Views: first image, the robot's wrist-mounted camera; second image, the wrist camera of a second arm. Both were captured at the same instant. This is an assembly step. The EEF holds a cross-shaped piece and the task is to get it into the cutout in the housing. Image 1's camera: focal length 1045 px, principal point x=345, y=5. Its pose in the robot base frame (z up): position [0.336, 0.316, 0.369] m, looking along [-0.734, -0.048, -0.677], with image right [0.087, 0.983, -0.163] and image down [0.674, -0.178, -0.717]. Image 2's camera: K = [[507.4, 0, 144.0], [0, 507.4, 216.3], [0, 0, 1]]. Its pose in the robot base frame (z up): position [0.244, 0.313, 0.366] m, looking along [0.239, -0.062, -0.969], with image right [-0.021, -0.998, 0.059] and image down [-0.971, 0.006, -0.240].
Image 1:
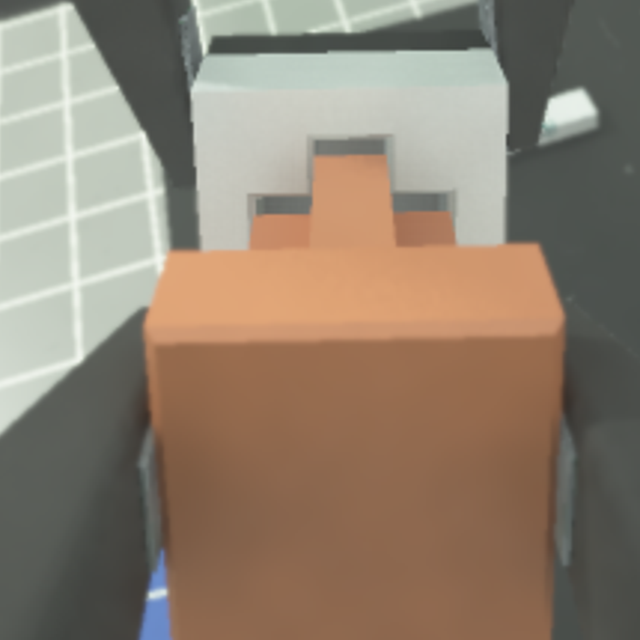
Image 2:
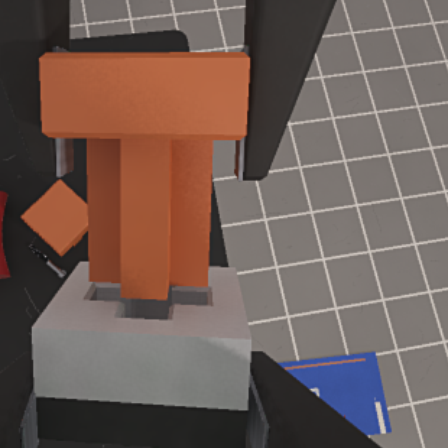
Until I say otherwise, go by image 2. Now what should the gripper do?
It's lined up and straight, so slide it straight in.
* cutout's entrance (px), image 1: x=352, y=231
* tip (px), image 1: x=352, y=244
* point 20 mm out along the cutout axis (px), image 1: x=354, y=316
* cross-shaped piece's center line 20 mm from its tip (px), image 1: x=354, y=334
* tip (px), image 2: x=149, y=277
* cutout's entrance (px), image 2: x=149, y=292
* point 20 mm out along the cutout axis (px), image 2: x=150, y=204
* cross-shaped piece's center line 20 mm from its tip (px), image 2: x=150, y=187
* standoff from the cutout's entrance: 3.7 mm
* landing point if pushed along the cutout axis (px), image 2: x=149, y=292
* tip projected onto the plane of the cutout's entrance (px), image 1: x=352, y=231
